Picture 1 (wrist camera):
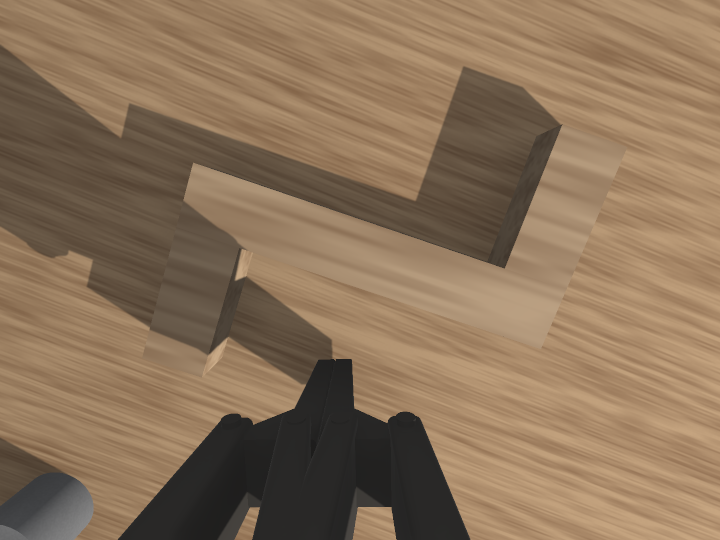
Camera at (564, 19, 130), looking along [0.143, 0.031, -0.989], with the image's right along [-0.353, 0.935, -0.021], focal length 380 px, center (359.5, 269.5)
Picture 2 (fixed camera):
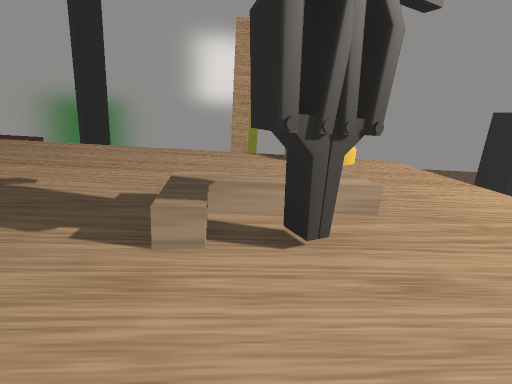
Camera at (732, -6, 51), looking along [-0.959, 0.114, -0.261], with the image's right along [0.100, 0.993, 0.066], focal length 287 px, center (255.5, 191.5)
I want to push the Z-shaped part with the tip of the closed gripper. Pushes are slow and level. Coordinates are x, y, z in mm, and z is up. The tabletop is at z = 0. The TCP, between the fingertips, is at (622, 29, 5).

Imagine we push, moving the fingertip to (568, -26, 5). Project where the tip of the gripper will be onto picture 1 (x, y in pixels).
(233, 174)

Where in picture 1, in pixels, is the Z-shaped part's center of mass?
(371, 255)

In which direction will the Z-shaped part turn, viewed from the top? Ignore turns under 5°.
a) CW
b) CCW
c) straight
a
